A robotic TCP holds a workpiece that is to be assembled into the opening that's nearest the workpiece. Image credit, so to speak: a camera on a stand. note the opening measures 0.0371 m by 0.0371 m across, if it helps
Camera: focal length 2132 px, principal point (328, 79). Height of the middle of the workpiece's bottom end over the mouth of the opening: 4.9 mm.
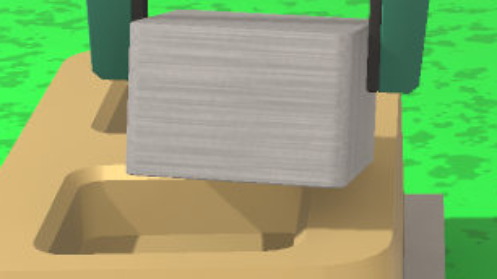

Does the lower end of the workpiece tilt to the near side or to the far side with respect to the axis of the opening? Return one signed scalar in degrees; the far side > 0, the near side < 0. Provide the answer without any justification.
-10

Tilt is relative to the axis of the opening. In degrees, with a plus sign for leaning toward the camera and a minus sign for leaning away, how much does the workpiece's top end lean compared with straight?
-10°

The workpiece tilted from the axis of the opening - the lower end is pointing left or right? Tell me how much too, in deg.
Left, 5°

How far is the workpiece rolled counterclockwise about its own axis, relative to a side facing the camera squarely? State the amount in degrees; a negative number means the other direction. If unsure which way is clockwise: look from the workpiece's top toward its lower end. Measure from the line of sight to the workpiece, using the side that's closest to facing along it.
-11

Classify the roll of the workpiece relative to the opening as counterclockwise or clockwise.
Clockwise

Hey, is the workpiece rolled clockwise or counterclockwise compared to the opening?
Clockwise

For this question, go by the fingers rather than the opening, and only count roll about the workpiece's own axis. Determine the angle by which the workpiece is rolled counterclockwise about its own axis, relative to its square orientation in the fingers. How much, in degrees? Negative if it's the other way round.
-7

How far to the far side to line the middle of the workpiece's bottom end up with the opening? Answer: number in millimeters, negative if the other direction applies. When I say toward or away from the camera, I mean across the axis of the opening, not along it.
-2.5

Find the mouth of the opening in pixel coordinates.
(179, 205)

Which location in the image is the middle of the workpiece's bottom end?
(254, 167)

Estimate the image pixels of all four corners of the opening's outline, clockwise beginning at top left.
(80, 169), (304, 165), (290, 245), (42, 250)

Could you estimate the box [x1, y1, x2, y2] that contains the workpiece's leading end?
[121, 147, 375, 189]

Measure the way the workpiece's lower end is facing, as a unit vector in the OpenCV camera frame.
[-0.04, 0.99, 0.10]

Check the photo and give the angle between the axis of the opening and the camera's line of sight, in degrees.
70°

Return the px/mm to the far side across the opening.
2.1

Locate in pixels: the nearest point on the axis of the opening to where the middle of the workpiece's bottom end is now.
(178, 176)

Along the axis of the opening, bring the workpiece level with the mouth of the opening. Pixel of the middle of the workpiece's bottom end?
(255, 196)
